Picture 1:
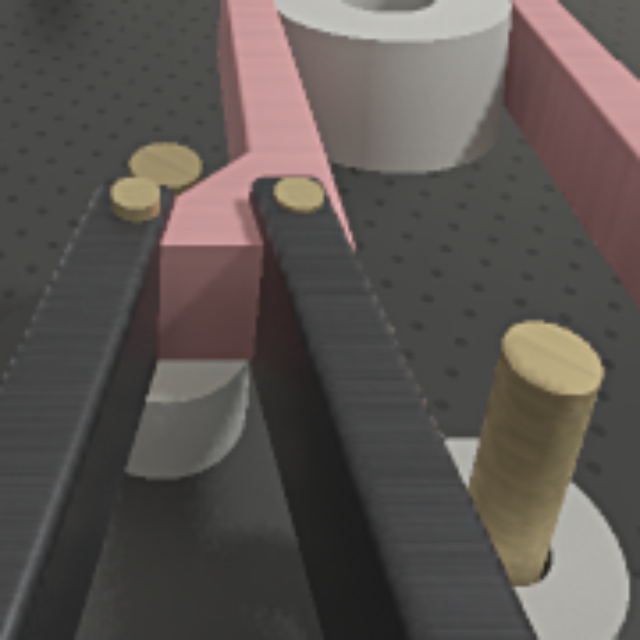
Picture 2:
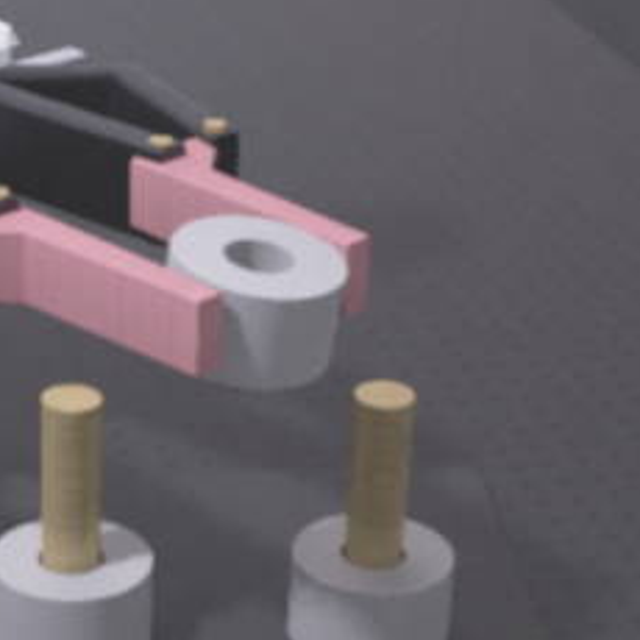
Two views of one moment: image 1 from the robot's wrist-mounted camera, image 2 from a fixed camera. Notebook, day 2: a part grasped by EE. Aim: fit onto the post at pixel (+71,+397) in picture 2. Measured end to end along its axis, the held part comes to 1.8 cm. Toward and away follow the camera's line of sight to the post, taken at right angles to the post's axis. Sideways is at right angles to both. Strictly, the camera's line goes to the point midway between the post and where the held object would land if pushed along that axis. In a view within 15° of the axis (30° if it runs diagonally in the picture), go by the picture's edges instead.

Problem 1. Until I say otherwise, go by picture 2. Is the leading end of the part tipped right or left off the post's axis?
Left

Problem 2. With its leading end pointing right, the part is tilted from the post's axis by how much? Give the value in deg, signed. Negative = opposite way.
-7.1

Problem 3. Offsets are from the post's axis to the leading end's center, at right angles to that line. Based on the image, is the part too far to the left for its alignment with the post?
No

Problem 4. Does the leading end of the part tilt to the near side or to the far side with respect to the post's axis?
Far side

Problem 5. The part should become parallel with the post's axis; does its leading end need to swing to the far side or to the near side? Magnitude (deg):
3.3° to the near side

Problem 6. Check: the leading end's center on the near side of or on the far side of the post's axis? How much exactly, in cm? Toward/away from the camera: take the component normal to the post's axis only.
0.92 cm to the near side
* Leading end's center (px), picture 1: (380, 116)
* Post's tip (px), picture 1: (552, 356)
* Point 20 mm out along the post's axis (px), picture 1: (587, 230)
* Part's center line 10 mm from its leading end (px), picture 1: (383, 52)
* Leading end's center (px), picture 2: (242, 346)
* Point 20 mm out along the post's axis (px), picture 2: (72, 300)
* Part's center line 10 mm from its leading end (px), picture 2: (251, 298)
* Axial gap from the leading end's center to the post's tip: 1.59 cm
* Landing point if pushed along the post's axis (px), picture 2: (239, 424)
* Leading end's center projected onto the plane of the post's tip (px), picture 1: (367, 204)

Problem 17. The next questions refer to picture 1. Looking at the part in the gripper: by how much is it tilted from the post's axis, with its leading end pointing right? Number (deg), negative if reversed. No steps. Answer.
5.6

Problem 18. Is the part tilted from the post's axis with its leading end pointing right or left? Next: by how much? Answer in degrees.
5.6° right
